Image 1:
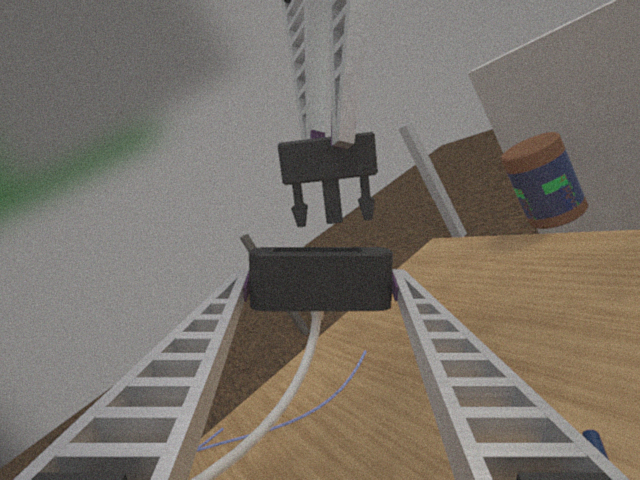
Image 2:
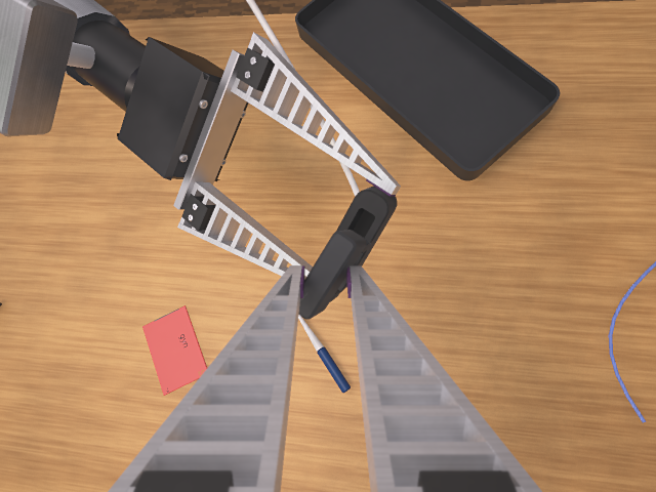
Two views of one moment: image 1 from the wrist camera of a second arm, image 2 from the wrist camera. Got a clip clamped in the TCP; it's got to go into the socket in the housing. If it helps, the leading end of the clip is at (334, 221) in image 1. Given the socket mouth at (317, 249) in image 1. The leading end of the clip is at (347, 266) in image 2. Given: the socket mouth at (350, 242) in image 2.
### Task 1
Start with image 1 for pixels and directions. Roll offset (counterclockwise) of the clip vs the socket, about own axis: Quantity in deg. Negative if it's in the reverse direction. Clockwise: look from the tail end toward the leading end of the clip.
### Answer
-2
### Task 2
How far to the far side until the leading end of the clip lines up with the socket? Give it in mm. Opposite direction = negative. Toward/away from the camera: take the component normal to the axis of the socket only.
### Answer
-5.7
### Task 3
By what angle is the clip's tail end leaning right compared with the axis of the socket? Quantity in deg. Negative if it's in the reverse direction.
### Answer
-6
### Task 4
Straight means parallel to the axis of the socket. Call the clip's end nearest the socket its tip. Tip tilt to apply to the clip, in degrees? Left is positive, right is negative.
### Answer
+6°
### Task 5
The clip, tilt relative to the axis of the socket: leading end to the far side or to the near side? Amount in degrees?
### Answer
5 deg to the far side
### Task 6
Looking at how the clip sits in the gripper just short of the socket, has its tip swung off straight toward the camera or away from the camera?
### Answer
Its tip has swung 5° away from the camera.
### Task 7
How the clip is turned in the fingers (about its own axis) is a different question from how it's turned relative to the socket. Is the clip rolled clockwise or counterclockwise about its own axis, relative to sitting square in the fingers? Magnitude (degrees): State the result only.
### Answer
33 deg clockwise
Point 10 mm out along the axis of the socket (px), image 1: (317, 225)
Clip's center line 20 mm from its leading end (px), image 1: (329, 172)
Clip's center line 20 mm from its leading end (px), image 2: (333, 272)
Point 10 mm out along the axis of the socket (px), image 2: (344, 247)
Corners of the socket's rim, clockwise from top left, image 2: (360, 206), (376, 216), (341, 276), (326, 266)
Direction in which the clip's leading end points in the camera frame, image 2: [0.34, -0.07, 0.94]
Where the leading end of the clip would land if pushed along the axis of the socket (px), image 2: (353, 260)
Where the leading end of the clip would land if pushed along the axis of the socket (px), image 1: (334, 247)
